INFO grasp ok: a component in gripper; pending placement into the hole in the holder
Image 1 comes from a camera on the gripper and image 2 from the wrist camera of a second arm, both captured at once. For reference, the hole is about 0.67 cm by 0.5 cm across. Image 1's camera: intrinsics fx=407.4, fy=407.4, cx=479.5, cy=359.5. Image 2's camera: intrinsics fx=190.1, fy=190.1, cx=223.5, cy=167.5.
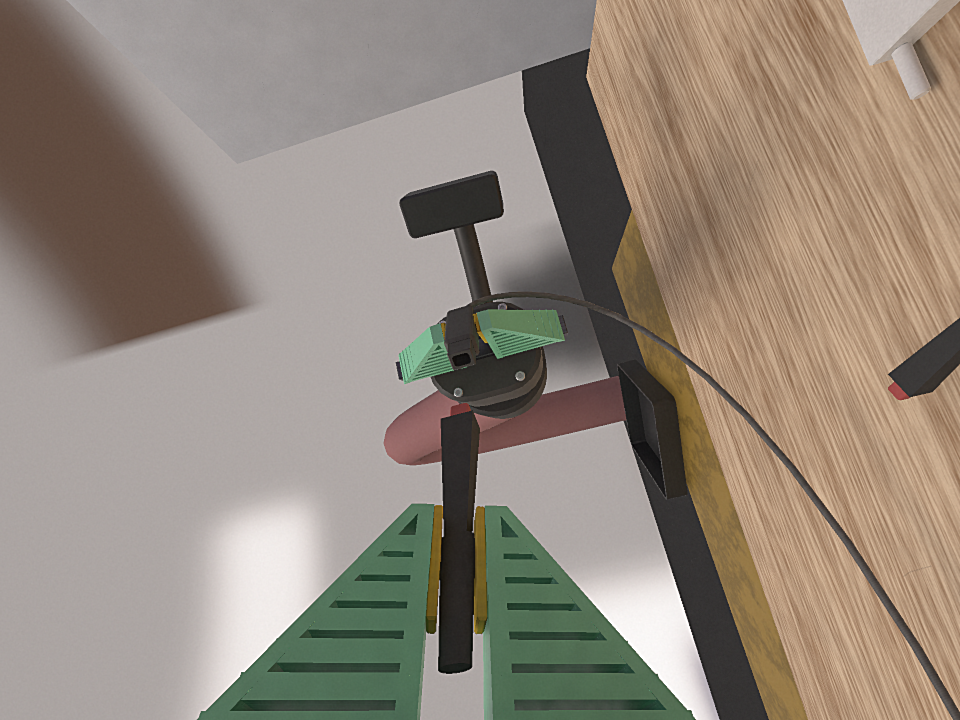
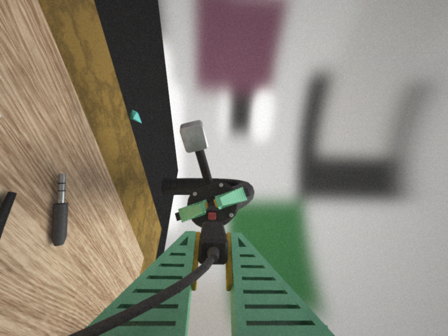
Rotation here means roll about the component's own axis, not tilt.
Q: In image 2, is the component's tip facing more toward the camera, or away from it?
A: toward
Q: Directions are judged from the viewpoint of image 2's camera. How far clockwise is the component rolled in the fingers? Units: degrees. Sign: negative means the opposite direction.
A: +21
